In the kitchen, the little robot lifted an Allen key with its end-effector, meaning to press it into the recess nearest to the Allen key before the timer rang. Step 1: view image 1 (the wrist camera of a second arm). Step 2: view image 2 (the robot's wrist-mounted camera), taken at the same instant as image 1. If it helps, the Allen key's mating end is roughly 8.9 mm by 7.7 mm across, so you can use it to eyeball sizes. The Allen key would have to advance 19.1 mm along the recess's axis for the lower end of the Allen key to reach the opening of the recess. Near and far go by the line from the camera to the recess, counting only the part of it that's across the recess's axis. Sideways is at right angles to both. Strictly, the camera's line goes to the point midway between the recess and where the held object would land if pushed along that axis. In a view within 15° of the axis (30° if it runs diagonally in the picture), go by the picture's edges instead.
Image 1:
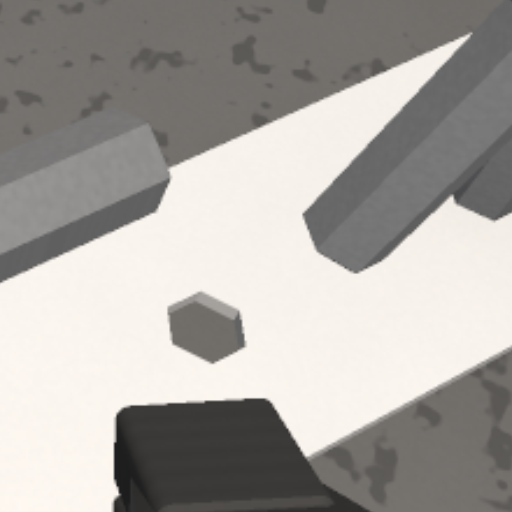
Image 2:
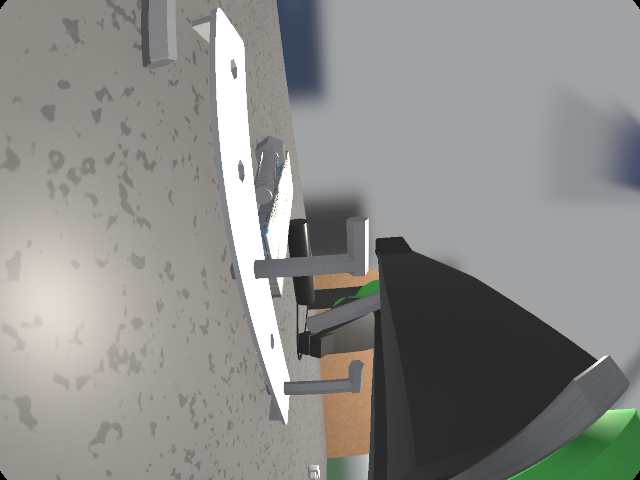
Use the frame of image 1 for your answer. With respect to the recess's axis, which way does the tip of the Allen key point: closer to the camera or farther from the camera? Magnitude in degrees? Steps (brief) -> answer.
Tip at (338,240)
20 mm back along its center line: (479,99)
If it were straight, that would be at (426,108)
The difference has a component of 39.7 px farther from the camera
At about 8.31 px/mm, that's 39.7 / 8.31 = 4.8 mm
Its tail end leans asin(4.8 / 20) = 14° that way, so its tip points closer to the camera
So: closer, 14°
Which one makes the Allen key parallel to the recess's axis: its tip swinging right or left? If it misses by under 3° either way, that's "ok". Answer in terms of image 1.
right
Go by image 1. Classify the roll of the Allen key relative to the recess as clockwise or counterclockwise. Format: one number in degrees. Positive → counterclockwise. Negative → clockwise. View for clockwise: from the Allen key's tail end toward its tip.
5
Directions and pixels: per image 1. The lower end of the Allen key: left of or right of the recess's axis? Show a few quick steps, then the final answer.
Tip at (338,240), recess at (206,326)
Gap along the axis ≈ 19.1 mm
Pushed straight in, it lands at (274,338)
Its miss has a component of 64.3 px right
Scale that way ≈ 9.52 px/mm
Offset = 64.3 / 9.52 = 6.8 mm
So: right
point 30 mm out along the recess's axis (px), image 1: (300,159)
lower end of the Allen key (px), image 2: (308,325)
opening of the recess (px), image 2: (272,341)
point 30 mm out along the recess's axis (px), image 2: (331,338)
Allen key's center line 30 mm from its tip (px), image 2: (364,305)
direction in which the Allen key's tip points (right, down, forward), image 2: [-0.93, 0.36, 0.05]
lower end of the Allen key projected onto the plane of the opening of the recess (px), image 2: (271,327)
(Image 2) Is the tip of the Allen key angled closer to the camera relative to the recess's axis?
no
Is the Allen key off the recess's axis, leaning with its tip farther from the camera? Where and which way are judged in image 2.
yes
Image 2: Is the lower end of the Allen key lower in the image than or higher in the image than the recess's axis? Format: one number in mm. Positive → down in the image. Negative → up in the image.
-7.4
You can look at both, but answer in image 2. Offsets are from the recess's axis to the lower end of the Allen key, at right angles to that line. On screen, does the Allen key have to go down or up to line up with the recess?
Down
